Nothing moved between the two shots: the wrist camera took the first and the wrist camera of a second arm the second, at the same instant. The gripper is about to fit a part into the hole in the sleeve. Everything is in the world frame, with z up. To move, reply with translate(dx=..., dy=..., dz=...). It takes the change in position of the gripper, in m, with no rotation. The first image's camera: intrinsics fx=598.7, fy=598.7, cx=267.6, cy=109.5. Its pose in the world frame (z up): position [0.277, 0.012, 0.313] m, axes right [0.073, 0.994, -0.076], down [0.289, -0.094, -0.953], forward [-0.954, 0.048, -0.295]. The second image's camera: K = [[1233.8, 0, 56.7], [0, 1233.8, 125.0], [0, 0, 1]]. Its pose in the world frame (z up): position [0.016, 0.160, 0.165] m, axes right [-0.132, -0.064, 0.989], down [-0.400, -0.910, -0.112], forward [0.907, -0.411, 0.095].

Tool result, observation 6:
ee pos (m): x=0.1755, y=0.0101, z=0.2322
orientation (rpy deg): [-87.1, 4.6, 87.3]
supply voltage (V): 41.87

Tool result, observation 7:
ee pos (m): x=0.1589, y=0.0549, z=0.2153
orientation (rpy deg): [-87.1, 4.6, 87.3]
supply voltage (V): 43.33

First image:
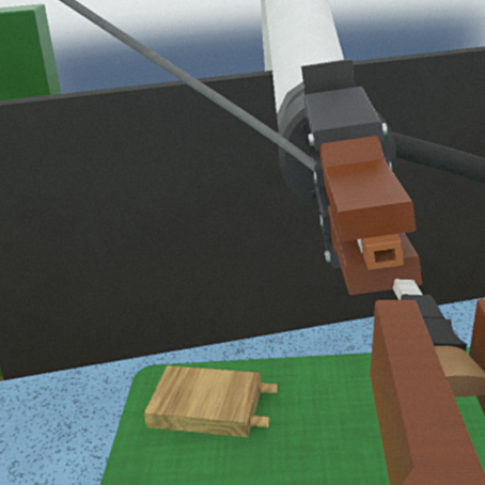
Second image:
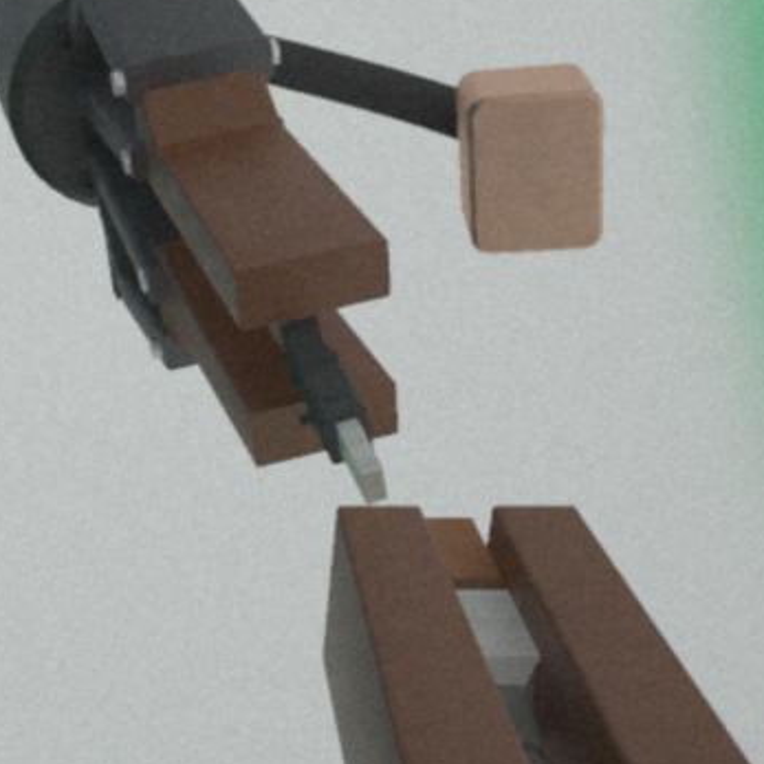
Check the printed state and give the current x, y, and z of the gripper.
x=0.1589, y=0.0549, z=0.2153

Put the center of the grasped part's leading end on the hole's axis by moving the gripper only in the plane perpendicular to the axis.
translate(dx=-0.0008, dy=-0.0032, dz=0.0049)

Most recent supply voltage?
43.33 V

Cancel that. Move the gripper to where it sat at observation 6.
translate(dx=0.0166, dy=-0.0448, dz=0.0169)
